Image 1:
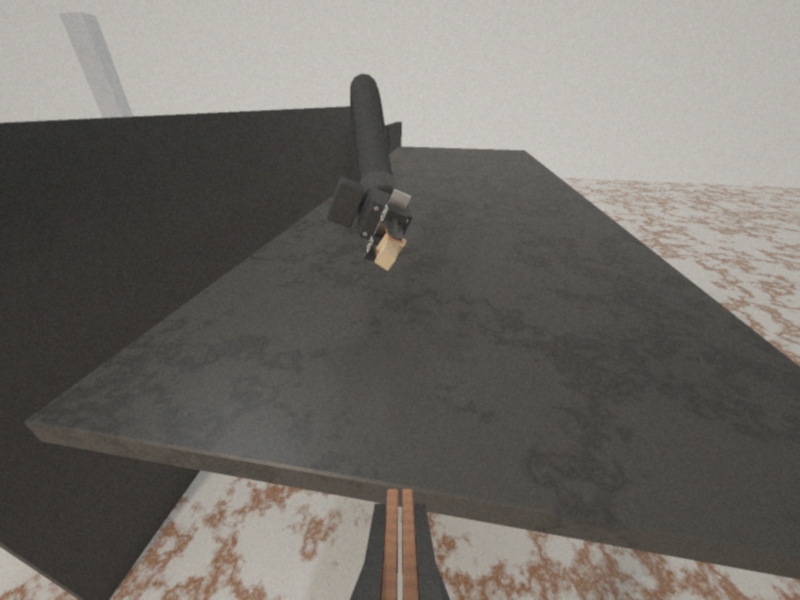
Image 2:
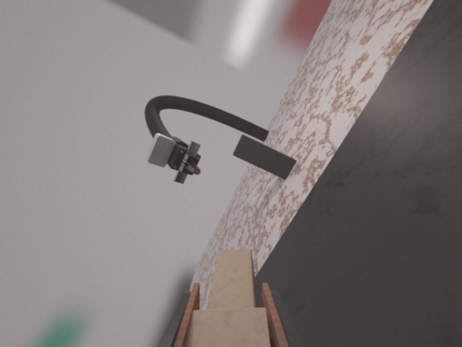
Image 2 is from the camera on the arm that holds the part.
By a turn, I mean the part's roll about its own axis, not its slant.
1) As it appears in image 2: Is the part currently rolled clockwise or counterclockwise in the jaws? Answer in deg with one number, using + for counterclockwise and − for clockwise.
7
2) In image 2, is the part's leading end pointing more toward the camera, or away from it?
Away
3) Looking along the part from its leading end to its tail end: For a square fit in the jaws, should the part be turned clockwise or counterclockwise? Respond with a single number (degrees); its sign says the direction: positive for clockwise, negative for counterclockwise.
-7
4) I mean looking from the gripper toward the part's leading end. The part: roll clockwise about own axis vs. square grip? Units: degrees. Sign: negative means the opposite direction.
-7
